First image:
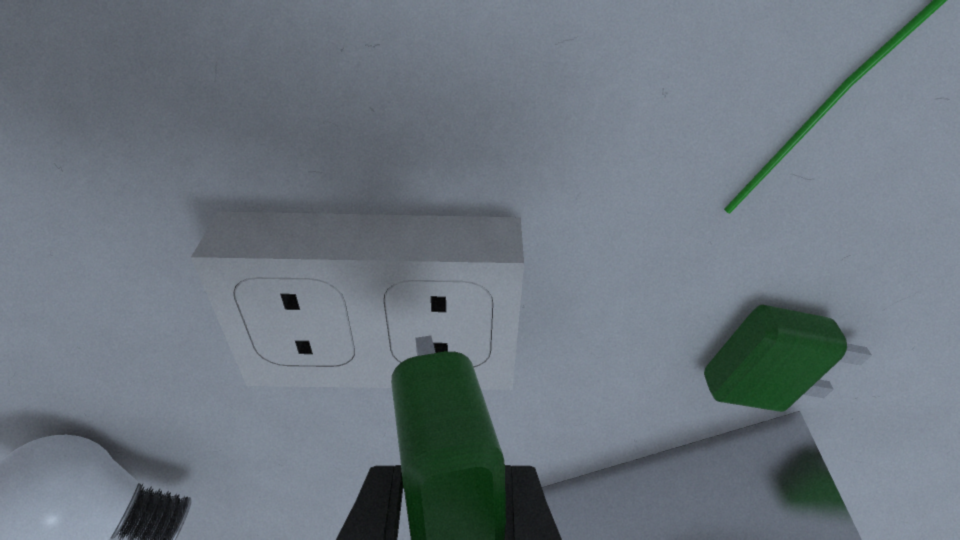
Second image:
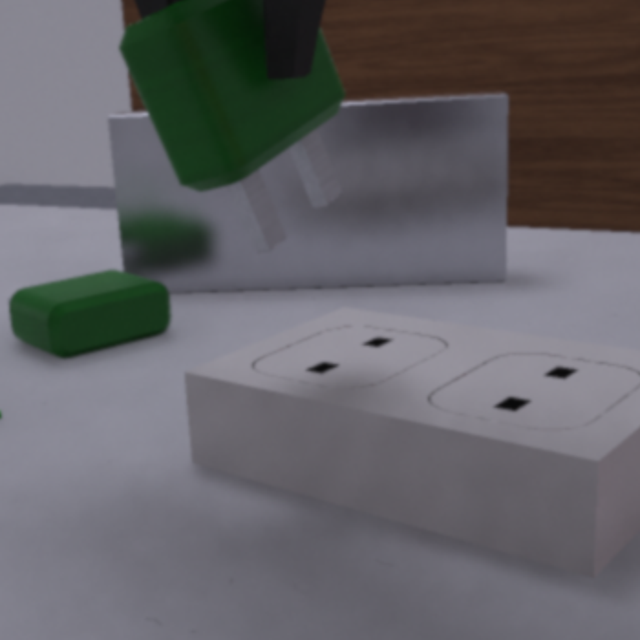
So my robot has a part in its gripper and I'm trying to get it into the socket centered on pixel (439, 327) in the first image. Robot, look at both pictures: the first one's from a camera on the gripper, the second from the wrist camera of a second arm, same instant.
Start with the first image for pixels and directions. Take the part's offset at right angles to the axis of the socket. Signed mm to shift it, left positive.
-2 mm

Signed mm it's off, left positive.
2 mm

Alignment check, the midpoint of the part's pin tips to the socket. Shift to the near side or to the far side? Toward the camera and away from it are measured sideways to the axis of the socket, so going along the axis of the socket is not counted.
far side

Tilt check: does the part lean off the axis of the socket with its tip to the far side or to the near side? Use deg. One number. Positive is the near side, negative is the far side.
-16

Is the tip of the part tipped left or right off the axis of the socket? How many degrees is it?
11° left

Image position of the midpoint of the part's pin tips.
(427, 380)

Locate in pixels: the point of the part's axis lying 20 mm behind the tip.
(438, 433)

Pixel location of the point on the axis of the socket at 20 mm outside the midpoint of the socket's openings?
(435, 377)

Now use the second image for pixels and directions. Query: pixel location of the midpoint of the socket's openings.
(351, 354)

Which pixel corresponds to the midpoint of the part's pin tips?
(300, 223)

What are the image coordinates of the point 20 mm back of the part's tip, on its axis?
(264, 133)

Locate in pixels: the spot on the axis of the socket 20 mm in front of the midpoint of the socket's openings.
(348, 269)

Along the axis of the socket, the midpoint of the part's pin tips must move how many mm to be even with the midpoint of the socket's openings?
34 mm

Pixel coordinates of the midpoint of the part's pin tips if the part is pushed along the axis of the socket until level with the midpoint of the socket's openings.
(308, 375)

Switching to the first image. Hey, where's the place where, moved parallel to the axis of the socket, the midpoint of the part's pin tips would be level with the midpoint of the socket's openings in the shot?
(435, 290)

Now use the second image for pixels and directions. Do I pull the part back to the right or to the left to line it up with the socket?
right

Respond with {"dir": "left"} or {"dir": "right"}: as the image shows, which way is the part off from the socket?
{"dir": "left"}
